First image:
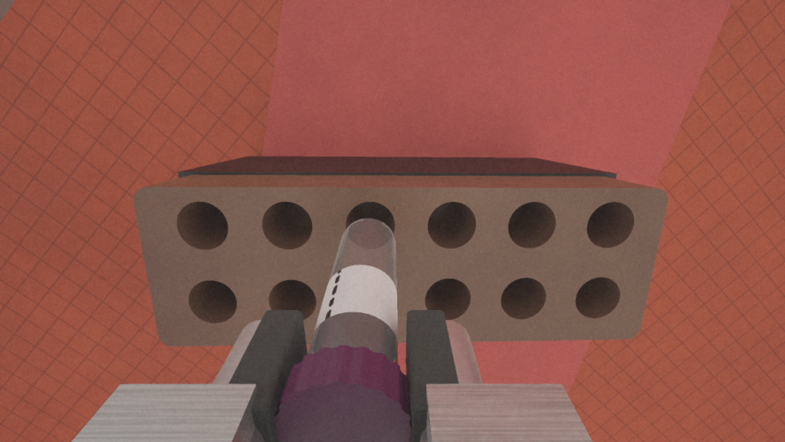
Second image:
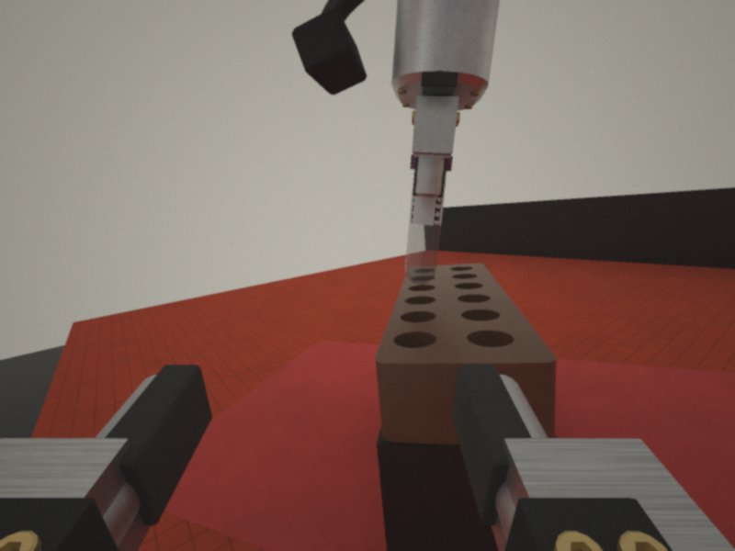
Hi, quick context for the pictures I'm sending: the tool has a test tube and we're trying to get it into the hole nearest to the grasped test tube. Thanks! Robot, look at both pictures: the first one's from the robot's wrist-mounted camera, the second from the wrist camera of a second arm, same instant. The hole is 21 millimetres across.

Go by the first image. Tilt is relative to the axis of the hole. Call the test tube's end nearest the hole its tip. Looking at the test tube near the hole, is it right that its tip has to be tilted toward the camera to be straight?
No
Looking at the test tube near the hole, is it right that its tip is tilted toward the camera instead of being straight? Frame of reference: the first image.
Yes
